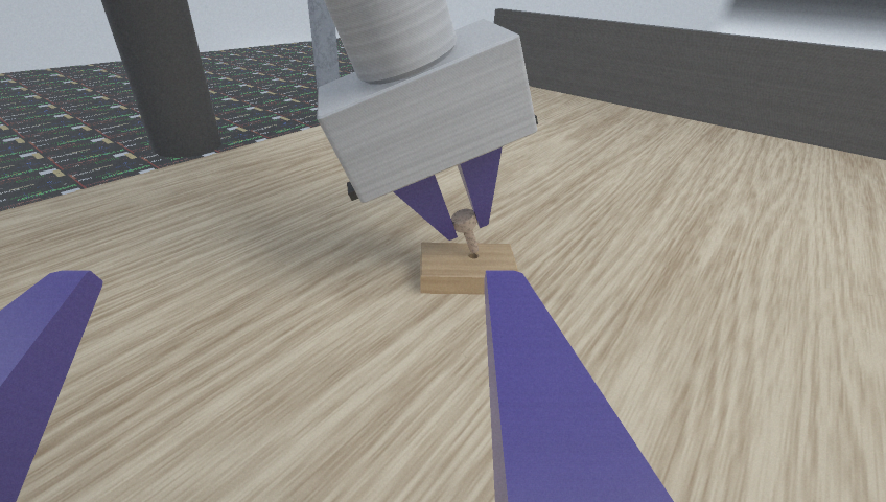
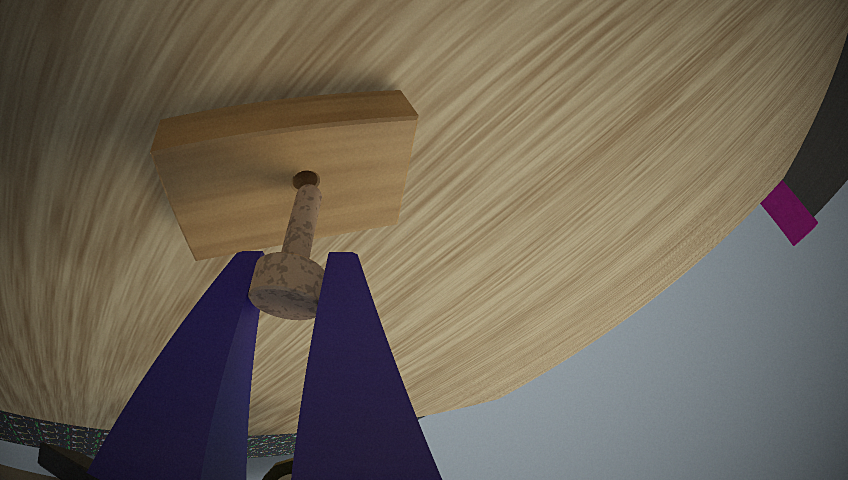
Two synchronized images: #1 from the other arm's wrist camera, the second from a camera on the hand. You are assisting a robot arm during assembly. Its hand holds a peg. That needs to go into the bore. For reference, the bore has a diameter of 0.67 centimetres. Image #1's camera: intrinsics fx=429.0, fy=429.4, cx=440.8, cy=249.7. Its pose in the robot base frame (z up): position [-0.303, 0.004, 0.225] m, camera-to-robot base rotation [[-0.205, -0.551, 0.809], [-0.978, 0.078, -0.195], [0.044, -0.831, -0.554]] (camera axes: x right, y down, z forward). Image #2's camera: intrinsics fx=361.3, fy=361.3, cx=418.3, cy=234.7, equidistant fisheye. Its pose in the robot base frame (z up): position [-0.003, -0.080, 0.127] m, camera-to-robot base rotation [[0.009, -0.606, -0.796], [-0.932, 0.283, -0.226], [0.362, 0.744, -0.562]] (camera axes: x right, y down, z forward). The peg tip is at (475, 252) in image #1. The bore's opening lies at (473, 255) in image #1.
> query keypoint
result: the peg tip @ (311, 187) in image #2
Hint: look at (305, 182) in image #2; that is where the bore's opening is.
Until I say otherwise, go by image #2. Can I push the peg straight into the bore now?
Not yet. Tilt the peg's tail end 21.1° to the right and 2.3° toward the viewer, pivoting on its tip. Shift the peg 1 mm to the left. Then slide it straight in.
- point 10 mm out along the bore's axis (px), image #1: (474, 243)
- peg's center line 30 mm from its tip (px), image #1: (463, 218)
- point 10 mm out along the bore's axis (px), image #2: (311, 209)
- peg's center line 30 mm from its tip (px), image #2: (287, 295)
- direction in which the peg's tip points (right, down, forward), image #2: [0.00, -0.81, 0.59]
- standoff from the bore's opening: 3 mm
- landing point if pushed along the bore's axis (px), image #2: (309, 180)
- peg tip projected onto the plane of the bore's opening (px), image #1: (474, 255)
